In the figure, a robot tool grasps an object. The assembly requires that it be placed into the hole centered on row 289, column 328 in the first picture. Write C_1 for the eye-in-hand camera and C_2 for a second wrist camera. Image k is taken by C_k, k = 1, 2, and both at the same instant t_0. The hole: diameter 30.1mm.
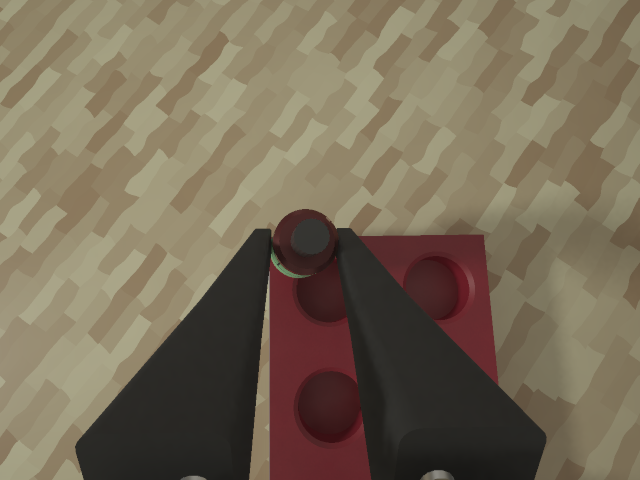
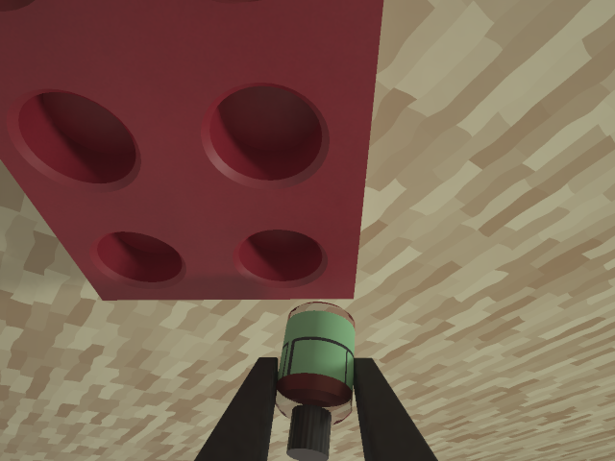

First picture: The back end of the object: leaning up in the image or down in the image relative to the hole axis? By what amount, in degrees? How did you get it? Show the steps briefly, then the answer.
Leading end at (297, 250)
30 mm back along its center line: (305, 242)
If it were straight, that would be at (297, 238)
The difference has a component of 3.9 px down in the image
At about 2.67 px/mm, that's 3.9 / 2.67 = 1.5 mm
Its back end leans asin(1.5 / 30) = 3° that way, so its leading end points up in the image
Final answer: Down, 3°
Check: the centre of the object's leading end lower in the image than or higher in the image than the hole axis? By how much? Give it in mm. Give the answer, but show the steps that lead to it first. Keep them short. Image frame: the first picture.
Leading end at (297, 250), hole at (328, 289)
Gap along the axis ≈ 13.5 mm
Pushed straight in, it lands at (297, 255)
Its miss has a component of 34.1 px up in the image
Scale that way ≈ 2.15 px/mm
Offset = 34.1 / 2.15 = 15.9 mm
Final answer: Higher, 15.9 mm
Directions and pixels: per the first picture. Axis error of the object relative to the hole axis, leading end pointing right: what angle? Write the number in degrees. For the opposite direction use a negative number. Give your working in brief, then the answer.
Leading end at (297, 250)
30 mm back along its center line: (305, 242)
If it were straight, that would be at (297, 238)
The difference has a component of 8.6 px right
At about 2.72 px/mm, that's 8.6 / 2.72 = 3.2 mm
Its back end leans asin(3.2 / 30) = 6° that way, so its leading end points left
Final answer: -6
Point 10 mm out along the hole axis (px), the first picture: (330, 287)
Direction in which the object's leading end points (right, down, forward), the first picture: [-0.14, 0.14, 0.98]
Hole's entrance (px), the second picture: (280, 261)
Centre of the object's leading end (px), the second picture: (321, 317)
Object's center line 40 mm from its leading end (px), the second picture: (309, 434)
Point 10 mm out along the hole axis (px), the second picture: (278, 284)
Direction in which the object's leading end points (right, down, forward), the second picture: [0.13, -0.69, 0.71]
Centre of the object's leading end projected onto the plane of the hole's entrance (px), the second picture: (321, 286)
